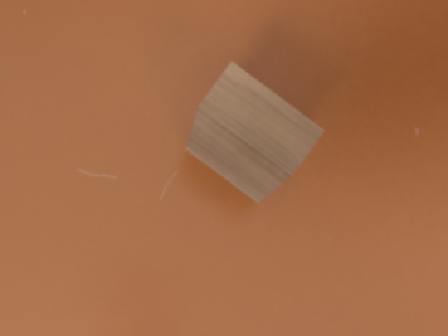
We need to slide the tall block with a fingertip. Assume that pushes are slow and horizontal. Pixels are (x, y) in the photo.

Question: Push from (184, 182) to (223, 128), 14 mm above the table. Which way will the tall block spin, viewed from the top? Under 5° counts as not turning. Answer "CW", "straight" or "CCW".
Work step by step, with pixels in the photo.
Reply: In the photo, it goes mostly up.
The center of mass is at (246, 141). Projected to the push's height, it's at (240, 150).
The push's line passes left of the center of mass.
Pushing up, left of the center of mass, turns it clockwise.
Answer: CW
